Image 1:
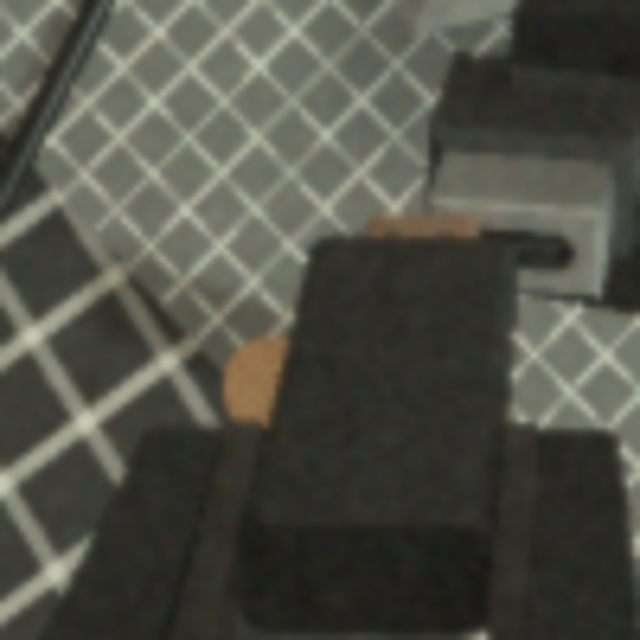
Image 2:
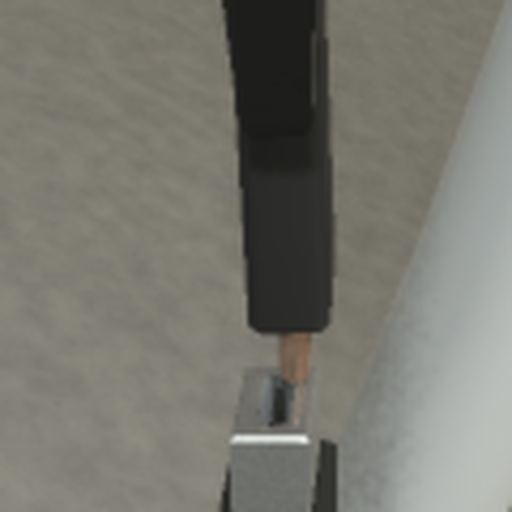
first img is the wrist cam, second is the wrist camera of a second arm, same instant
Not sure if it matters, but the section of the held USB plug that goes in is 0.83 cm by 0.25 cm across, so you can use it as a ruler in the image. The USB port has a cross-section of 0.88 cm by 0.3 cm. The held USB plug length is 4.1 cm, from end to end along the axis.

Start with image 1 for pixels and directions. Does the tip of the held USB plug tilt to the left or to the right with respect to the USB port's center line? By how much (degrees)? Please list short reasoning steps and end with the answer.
Tip at (421, 229)
30 mm back along its center line: (383, 472)
If it were straight, that would be at (344, 460)
The difference has a component of 41.0 px to the right
At about 16.43 px/mm, that's 41.0 / 16.43 = 2.5 mm
Its back end leans asin(2.5 / 30) = 5° that way, so its tip points to the left
=> 5° left
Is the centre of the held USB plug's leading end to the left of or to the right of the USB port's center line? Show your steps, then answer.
Tip at (421, 229), USB port at (514, 249)
Gap along the axis ≈ 0.4 mm
Pushed straight in, it lands at (422, 227)
Its miss has a component of 94.1 px to the left
Scale that way ≈ 13.84 px/mm
Offset = 94.1 / 13.84 = 6.8 mm
=> left
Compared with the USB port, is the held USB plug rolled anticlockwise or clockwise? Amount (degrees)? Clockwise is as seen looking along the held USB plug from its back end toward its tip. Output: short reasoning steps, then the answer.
Across its tip, its midline runs from (365, 229) to (478, 230)
Matched to the USB port, that would run from (365, 227) to (478, 231)
So it's rolled about 1° anticlockwise
=> 1° anticlockwise
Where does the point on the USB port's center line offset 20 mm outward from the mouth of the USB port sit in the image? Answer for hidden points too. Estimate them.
(476, 396)
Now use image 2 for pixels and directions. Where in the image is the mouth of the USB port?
(276, 400)
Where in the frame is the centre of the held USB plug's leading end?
(296, 359)
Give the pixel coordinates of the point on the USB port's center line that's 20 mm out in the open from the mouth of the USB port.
(272, 191)
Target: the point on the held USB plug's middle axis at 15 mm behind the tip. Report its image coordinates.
(289, 215)
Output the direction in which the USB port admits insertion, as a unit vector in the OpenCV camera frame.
[-0.01, 0.95, 0.32]
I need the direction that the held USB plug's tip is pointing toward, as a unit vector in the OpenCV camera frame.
[0.01, 0.92, 0.39]
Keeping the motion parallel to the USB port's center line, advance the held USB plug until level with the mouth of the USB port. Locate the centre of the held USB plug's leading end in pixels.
(296, 363)
